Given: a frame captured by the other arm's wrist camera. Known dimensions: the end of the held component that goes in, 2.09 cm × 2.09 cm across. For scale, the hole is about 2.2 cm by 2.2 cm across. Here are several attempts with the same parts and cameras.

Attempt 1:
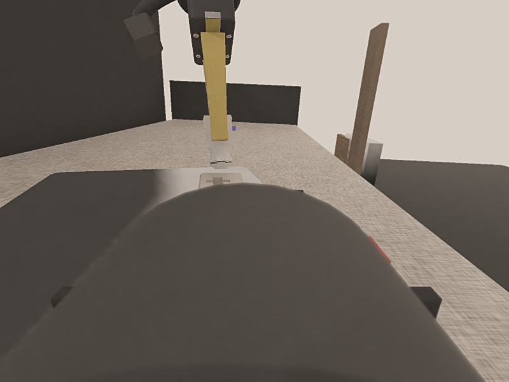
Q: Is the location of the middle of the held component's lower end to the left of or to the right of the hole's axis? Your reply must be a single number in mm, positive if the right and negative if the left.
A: 4
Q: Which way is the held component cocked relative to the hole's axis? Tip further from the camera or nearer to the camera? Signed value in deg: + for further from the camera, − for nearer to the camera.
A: -22
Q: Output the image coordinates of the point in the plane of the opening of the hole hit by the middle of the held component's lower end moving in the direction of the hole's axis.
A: (221, 177)

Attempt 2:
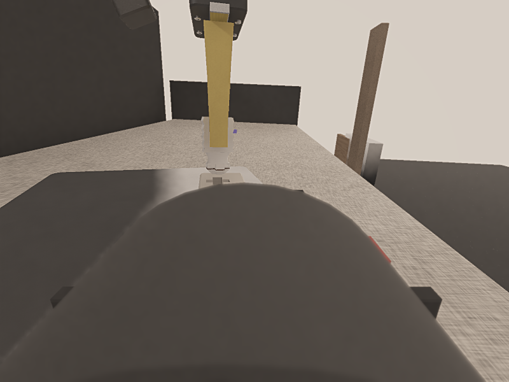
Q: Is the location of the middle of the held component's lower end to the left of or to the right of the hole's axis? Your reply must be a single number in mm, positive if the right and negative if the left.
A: 0
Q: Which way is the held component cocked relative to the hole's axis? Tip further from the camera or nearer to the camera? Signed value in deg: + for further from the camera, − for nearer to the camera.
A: -4
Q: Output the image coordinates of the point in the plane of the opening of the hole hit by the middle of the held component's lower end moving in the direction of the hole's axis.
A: (217, 179)

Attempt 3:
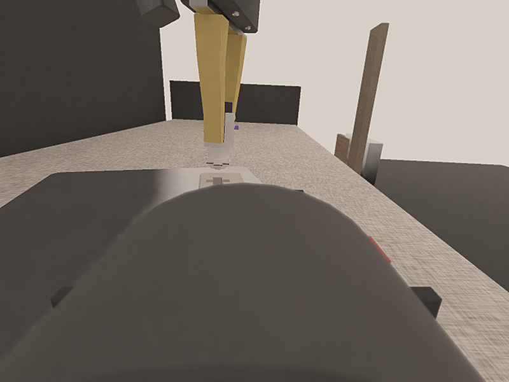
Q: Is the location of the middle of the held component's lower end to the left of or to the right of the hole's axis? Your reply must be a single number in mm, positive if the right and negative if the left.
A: 0
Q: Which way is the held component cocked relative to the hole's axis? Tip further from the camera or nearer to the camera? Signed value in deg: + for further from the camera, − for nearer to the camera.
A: -1
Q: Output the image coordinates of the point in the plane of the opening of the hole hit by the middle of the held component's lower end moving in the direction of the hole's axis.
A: (217, 178)

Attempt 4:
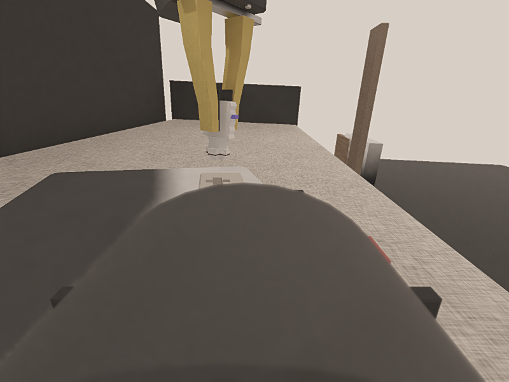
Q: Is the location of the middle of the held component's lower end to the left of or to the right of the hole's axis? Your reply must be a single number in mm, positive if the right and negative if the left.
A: 0
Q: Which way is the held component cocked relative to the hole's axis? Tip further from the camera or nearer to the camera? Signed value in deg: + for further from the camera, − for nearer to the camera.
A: 0
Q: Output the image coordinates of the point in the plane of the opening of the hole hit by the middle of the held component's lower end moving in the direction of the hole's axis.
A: (217, 179)

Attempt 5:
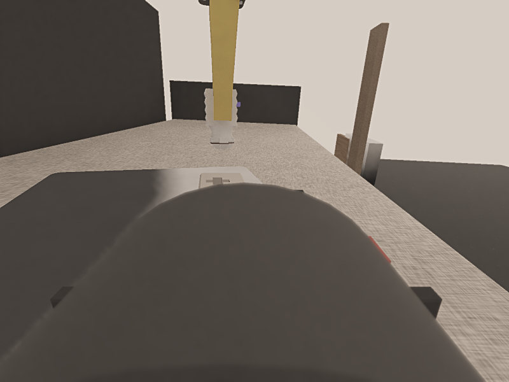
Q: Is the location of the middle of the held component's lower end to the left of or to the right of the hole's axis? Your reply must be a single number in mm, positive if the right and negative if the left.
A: 5
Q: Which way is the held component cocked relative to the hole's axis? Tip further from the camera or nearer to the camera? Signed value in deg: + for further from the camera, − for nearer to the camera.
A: -5
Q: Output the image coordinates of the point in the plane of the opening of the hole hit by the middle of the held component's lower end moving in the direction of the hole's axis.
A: (222, 179)

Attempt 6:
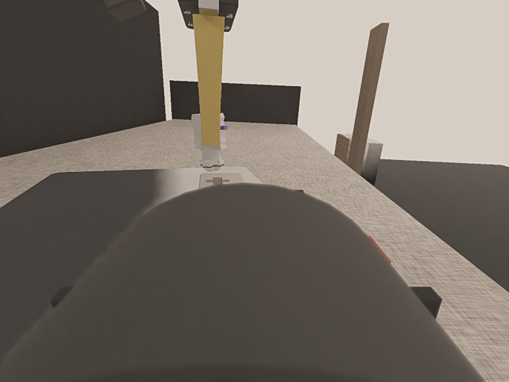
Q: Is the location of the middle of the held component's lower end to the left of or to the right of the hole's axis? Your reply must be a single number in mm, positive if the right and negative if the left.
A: -4
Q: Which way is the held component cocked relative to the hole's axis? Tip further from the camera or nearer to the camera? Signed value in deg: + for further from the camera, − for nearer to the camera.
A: -2
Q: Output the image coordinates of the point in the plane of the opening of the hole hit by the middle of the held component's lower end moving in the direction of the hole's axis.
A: (212, 179)

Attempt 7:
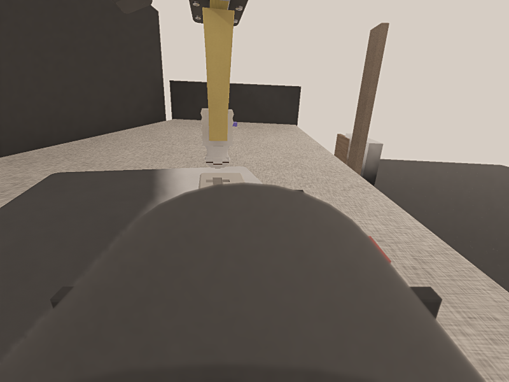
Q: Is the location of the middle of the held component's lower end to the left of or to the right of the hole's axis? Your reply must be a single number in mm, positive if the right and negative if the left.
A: 0
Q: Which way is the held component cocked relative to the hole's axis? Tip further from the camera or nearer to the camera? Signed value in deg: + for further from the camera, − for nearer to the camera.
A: 0
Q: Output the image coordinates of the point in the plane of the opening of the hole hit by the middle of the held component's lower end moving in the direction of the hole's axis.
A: (217, 180)
